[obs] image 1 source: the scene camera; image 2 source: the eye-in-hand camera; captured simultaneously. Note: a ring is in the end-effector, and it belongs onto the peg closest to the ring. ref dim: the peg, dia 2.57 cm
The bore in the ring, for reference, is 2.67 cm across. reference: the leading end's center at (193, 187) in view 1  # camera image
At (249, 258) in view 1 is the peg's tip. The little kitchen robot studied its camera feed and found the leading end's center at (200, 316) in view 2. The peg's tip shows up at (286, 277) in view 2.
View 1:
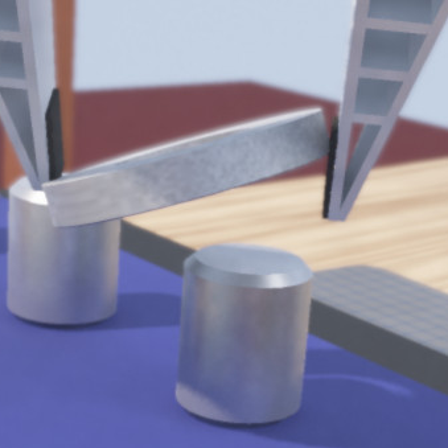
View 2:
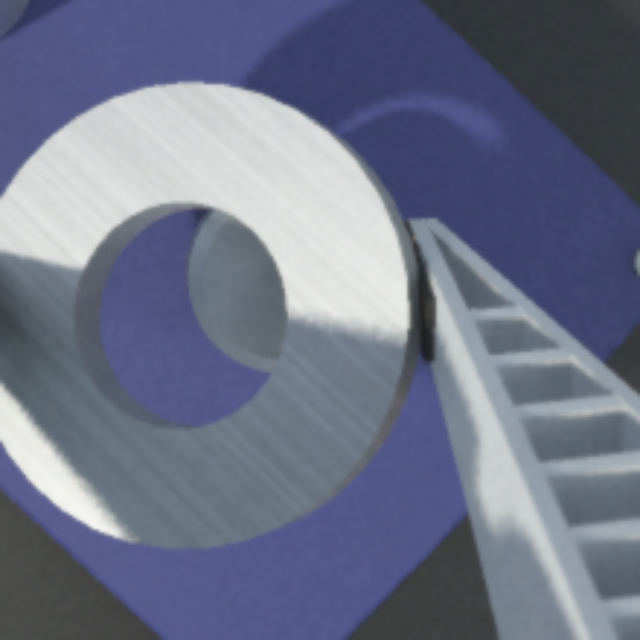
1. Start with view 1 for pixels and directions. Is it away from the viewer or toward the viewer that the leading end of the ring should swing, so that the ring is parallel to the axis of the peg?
away

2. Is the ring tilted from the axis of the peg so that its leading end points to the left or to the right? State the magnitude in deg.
right, 20 degrees

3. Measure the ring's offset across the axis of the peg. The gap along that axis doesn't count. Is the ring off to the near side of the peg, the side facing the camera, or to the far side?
near

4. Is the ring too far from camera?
No
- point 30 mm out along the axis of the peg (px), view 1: (261, 107)
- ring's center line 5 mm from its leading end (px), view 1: (186, 162)
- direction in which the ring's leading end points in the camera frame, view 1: [0.25, 0.94, 0.21]
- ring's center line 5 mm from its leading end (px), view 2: (186, 315)
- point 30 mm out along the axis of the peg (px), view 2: (305, 290)
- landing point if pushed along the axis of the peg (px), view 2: (198, 308)
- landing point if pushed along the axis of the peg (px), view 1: (189, 257)

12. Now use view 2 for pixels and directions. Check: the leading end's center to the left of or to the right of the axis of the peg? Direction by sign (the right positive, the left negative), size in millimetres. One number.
-11.4

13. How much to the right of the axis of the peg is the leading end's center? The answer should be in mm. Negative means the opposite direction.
-11.4

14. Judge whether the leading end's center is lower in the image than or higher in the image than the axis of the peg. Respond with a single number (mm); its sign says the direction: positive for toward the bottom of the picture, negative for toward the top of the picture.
4.0

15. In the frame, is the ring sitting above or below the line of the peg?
Below
